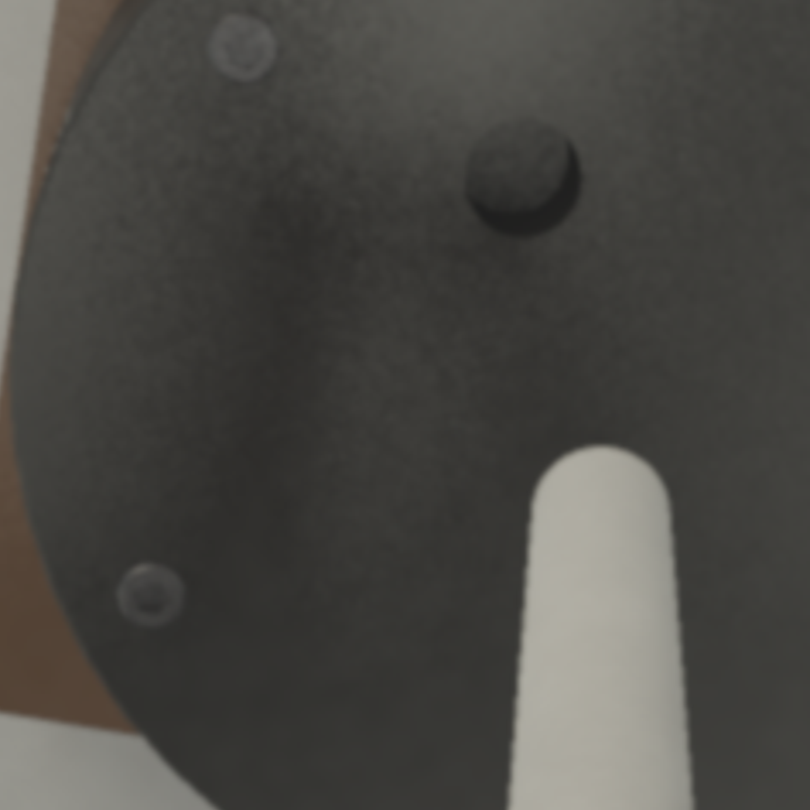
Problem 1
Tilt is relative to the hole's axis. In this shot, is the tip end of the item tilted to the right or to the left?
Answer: It's tilted to the right.

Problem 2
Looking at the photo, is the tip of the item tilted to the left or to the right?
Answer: To the right.

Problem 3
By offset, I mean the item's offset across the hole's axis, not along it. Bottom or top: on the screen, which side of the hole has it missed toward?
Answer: bottom

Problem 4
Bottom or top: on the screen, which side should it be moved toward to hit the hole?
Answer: top

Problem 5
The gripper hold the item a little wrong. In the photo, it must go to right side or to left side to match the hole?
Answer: Right side

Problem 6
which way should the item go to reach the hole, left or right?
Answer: right

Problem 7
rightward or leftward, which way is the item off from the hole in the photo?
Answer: leftward
